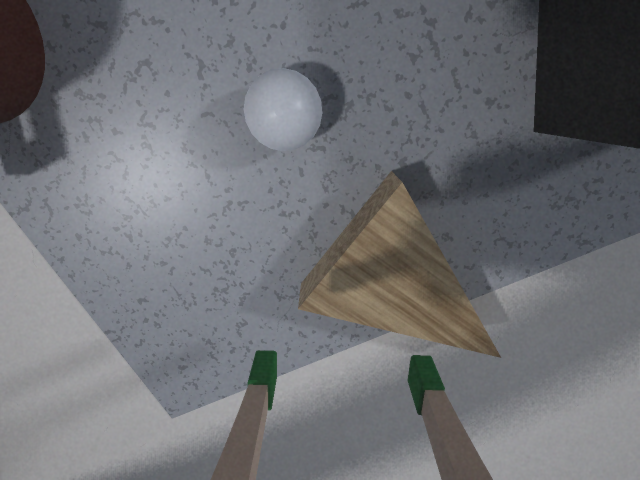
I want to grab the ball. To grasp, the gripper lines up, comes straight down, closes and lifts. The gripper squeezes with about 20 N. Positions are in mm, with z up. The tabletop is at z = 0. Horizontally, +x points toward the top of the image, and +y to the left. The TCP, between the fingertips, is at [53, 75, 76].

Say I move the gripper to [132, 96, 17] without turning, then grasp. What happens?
It's held firmly, and lifts cleanly.
